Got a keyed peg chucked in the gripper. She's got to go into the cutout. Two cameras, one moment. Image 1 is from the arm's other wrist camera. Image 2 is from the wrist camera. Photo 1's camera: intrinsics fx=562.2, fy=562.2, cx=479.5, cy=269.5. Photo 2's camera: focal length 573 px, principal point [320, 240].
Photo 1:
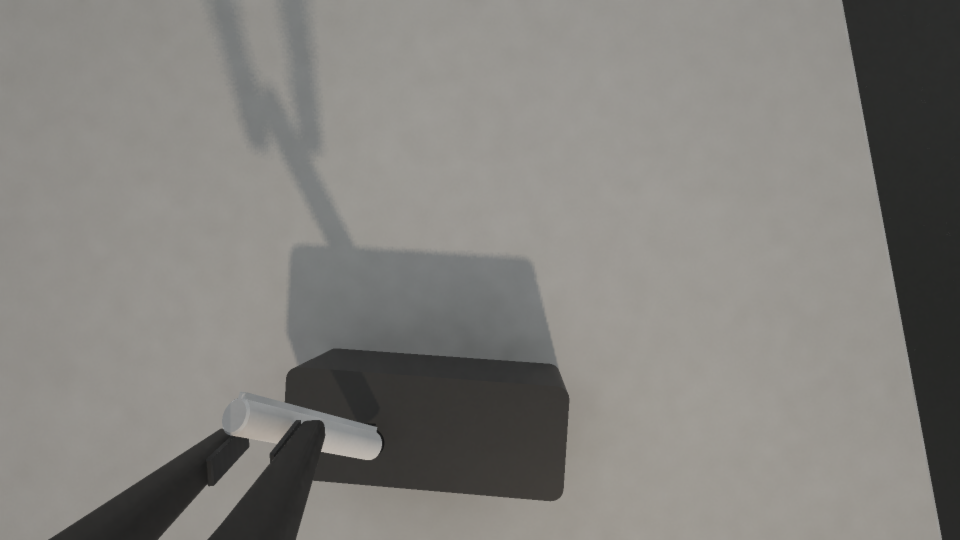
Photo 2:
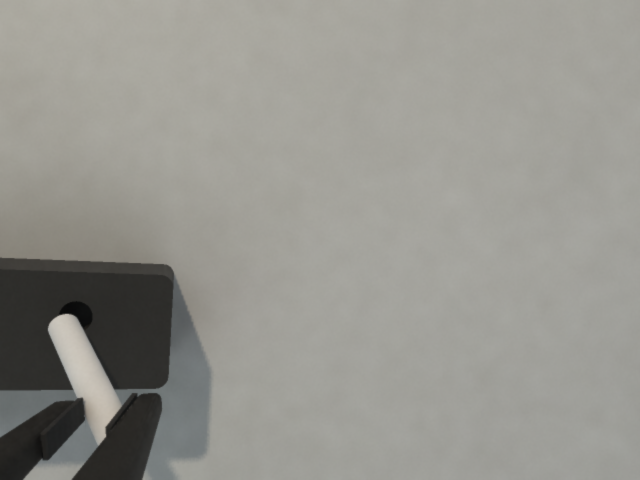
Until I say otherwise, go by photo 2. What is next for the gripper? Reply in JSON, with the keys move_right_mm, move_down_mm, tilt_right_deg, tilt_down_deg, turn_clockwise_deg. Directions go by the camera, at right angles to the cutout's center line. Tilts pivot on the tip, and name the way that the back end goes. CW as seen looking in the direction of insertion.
{"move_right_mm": 2.1, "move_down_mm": -1.1, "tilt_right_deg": -22, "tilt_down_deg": -24, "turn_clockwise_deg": 0}
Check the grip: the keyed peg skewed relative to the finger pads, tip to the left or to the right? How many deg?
28 degrees left
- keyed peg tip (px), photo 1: [371, 445]
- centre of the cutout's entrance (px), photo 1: [369, 442]
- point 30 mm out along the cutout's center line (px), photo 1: [336, 484]
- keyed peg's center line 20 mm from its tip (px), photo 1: [323, 435]
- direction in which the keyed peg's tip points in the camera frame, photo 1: [0.43, 0.38, 0.82]
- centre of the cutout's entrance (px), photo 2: [75, 317]
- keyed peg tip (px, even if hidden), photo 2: [63, 325]
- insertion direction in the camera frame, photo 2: [-0.24, -0.05, 0.97]
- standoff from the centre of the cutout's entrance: 5.9 mm
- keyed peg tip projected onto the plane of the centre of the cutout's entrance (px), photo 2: [67, 321]
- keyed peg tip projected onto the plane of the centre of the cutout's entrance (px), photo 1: [376, 438]
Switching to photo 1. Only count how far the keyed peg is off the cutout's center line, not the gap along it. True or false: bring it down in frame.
True
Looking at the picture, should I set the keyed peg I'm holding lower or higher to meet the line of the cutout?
lower
